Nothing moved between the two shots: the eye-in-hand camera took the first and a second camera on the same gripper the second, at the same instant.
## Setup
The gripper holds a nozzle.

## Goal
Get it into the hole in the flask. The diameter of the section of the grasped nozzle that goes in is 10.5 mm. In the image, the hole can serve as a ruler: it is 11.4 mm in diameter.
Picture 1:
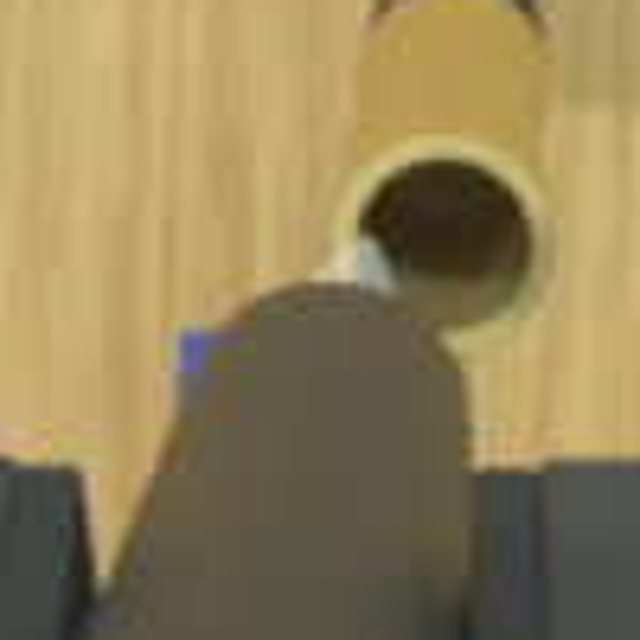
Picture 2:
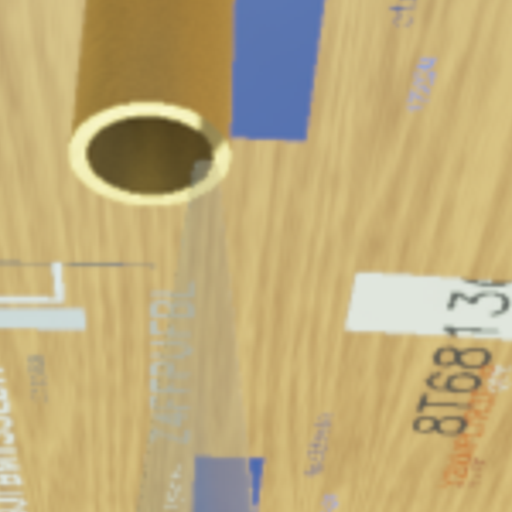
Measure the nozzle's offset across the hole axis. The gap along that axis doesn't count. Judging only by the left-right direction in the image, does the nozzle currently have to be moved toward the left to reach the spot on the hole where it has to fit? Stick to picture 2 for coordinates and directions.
Yes
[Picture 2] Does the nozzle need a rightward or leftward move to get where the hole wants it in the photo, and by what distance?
Leftward, 5.0 mm
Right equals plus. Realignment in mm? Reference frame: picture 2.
-5.0 mm
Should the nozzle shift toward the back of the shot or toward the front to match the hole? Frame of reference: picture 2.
Toward the back
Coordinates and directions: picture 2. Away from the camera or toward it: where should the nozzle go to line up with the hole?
Away from it
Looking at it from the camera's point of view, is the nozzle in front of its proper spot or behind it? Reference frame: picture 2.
front
